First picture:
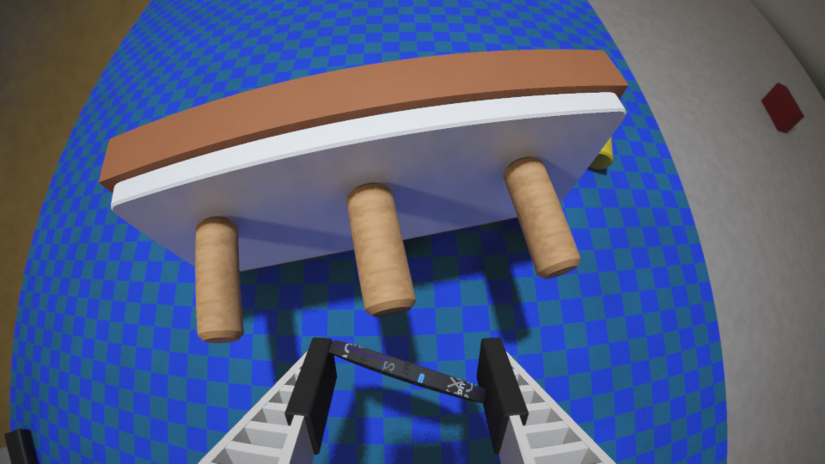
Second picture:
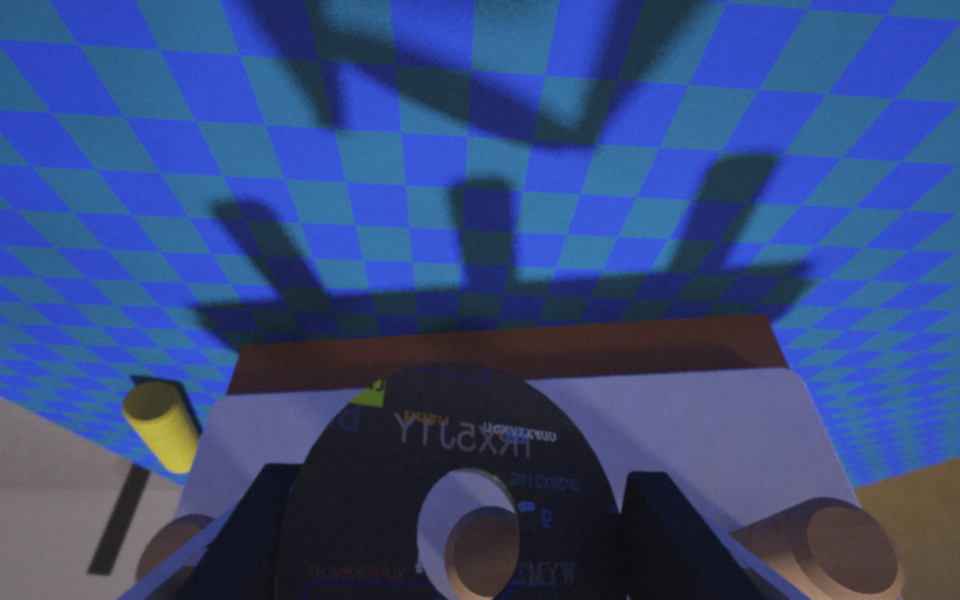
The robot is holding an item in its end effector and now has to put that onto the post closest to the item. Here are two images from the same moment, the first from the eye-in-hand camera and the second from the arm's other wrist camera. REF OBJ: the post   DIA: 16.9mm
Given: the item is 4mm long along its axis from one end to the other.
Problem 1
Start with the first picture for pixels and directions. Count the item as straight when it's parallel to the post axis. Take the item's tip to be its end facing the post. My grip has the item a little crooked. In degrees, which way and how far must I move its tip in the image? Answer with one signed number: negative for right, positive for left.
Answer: 30.5°
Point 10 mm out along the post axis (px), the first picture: (398, 342)
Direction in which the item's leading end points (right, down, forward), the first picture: [0.32, -0.86, 0.40]

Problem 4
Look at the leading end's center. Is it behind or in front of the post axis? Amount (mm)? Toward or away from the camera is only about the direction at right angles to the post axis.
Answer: Behind, 0.7 mm
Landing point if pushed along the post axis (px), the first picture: (396, 311)

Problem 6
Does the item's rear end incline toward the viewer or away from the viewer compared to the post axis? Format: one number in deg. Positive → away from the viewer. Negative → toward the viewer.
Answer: -2.7

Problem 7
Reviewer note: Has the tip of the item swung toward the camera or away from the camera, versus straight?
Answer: The tip has swung 2.7° away from the camera.
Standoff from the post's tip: 18.8 mm
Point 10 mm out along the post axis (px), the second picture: (483, 547)
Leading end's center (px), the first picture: (408, 368)
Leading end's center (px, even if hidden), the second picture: (466, 535)
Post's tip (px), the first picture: (391, 312)

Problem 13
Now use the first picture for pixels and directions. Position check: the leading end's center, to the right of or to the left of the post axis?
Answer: Right

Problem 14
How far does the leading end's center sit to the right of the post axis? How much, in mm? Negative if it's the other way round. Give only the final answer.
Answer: 1.6
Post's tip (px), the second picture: (489, 554)
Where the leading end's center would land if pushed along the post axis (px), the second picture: (480, 550)
